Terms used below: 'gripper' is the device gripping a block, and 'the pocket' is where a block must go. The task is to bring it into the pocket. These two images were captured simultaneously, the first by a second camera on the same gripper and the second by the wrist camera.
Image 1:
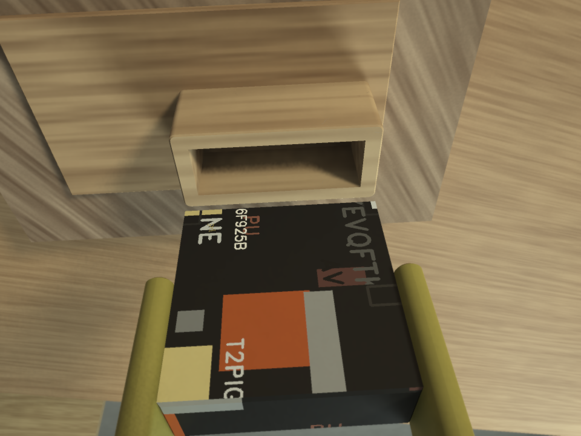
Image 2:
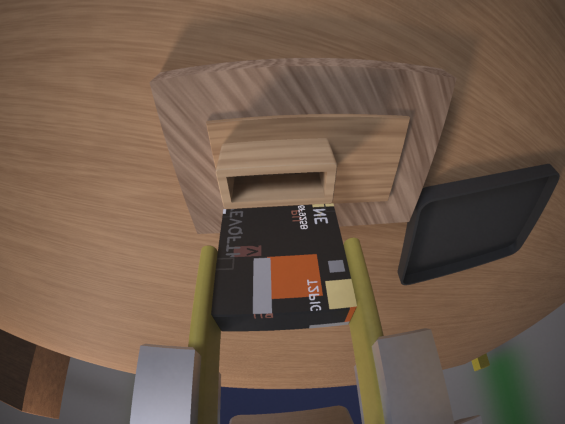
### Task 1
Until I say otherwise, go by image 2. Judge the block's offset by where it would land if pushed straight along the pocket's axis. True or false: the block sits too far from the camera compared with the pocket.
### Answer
False
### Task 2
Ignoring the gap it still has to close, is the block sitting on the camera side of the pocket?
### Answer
Yes
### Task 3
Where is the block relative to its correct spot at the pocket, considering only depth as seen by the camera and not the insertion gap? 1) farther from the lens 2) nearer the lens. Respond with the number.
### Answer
2
